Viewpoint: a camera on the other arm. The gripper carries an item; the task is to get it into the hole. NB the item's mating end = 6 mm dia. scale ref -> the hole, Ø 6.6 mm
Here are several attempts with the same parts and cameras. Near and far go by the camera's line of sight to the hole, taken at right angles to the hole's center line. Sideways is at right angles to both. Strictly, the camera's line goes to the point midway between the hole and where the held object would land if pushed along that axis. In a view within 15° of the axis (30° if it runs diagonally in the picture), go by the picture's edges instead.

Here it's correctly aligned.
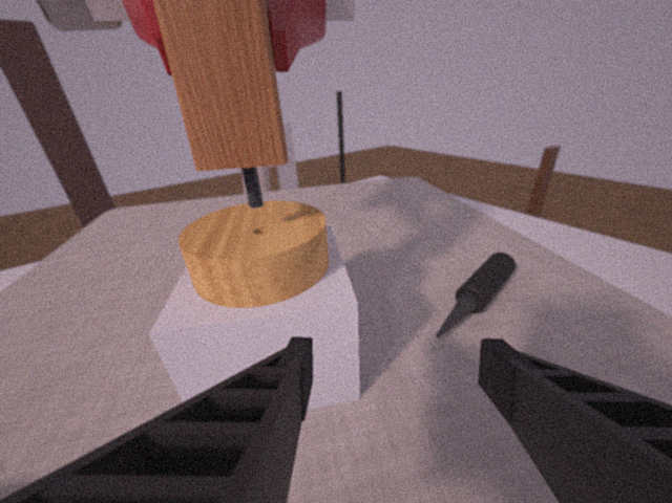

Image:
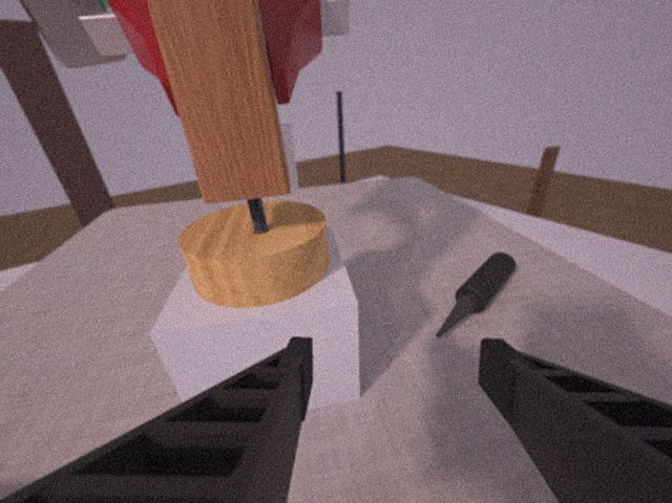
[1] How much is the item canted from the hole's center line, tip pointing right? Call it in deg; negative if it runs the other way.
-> 2

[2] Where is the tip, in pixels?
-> (261, 230)

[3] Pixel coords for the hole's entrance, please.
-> (261, 230)

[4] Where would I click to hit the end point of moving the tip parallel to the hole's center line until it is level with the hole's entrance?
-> (261, 230)

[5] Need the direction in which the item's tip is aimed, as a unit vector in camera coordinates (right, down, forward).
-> [0.06, 0.87, 0.49]

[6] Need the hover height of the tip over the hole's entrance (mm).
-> 0.2 mm

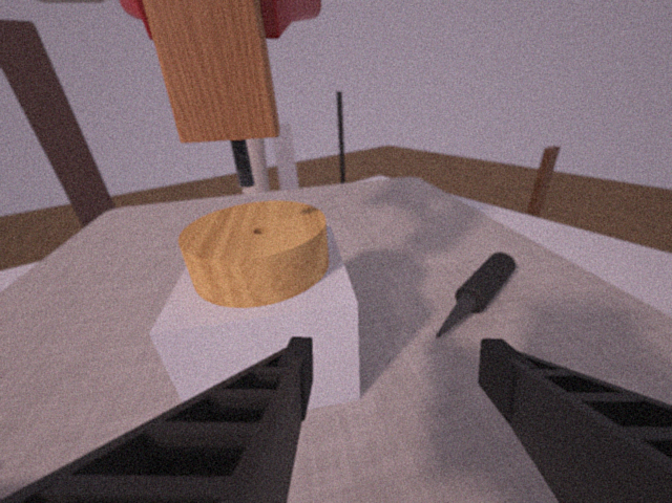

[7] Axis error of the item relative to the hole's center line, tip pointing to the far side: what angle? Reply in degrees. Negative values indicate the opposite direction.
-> 0

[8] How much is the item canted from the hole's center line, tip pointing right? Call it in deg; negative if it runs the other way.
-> 0

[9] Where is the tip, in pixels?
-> (247, 185)

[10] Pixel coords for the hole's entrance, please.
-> (261, 230)

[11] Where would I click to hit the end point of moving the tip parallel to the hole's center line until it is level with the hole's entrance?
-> (256, 232)

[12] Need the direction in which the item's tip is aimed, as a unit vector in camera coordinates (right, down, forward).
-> [0.04, 0.87, 0.49]

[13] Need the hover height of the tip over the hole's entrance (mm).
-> 19.2 mm

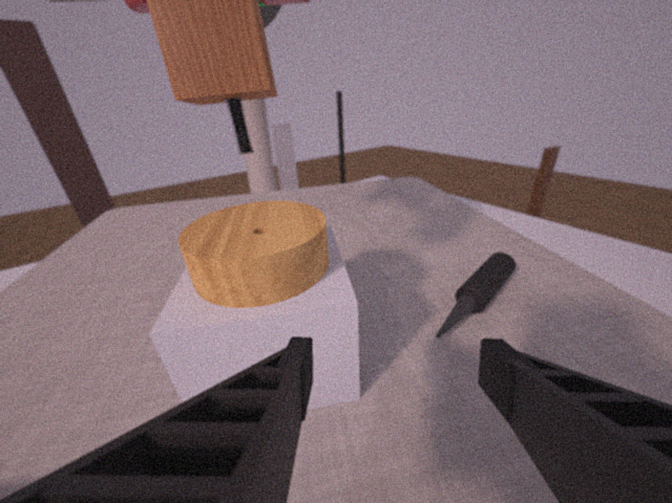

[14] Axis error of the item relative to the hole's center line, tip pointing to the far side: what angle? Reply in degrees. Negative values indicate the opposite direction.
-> -6

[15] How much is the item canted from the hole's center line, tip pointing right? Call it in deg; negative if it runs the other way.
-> 3

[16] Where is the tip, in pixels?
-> (246, 153)

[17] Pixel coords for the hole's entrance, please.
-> (261, 230)

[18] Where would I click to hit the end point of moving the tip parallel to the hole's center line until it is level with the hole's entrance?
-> (261, 229)

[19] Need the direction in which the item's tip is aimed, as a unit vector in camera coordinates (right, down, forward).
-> [0.11, 0.90, 0.41]

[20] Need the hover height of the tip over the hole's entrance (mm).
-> 30.1 mm

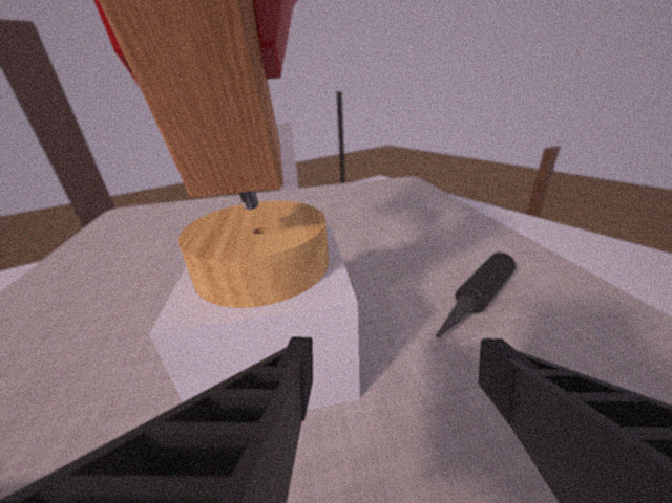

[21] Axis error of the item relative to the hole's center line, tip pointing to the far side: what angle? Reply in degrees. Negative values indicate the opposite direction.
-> 21

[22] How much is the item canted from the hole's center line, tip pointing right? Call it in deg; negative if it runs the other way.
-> 4

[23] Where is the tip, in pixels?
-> (251, 205)

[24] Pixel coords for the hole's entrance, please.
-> (261, 230)

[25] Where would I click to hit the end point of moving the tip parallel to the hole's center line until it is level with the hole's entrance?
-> (256, 231)

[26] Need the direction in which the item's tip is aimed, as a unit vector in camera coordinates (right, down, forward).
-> [-0.01, 0.63, 0.77]

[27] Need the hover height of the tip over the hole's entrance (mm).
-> 11.1 mm

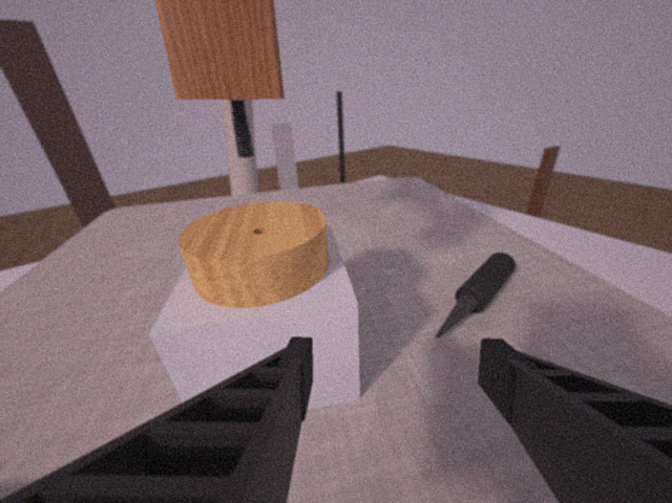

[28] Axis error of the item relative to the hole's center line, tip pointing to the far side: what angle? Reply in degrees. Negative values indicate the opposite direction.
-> 0

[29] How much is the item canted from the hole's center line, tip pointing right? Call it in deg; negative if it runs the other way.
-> -2

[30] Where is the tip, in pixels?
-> (246, 156)

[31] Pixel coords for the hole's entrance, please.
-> (261, 230)

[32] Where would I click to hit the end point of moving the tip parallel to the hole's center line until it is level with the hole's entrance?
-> (261, 234)

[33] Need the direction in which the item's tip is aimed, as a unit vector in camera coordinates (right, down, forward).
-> [0.00, 0.88, 0.47]

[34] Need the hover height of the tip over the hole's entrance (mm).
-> 29.9 mm

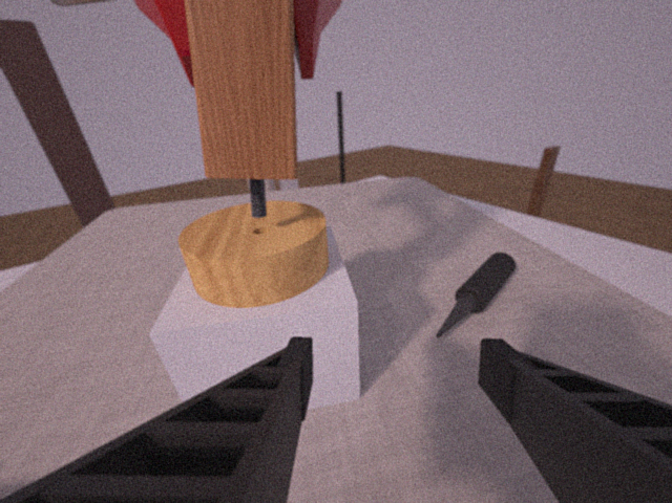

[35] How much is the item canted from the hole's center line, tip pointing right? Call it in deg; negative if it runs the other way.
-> -6

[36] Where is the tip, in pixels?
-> (259, 215)

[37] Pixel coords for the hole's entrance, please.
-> (261, 230)

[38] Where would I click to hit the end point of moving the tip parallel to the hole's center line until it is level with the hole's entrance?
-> (262, 232)

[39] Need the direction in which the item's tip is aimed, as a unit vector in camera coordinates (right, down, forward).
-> [-0.07, 0.89, 0.45]

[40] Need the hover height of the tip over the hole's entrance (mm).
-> 7.3 mm

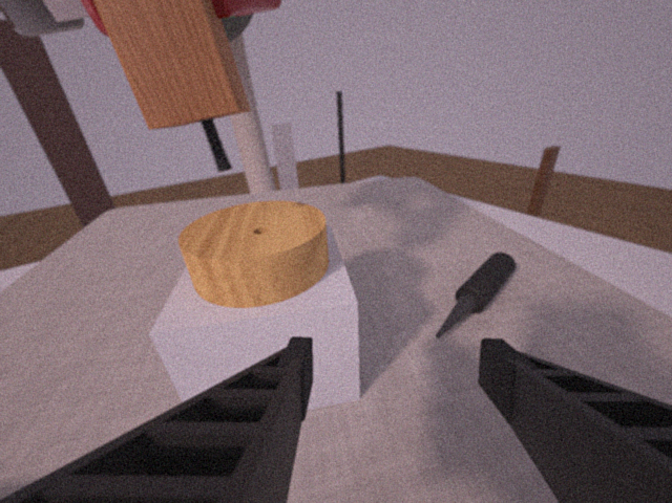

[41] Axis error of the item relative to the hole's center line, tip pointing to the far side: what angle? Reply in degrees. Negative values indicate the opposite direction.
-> -5

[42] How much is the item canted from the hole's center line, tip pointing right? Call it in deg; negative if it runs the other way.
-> 8

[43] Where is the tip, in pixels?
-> (225, 170)

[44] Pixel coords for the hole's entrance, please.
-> (261, 230)

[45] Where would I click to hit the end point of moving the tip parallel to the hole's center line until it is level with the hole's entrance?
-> (239, 228)

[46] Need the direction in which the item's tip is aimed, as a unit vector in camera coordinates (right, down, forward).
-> [0.19, 0.88, 0.44]

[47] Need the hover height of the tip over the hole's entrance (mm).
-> 24.1 mm
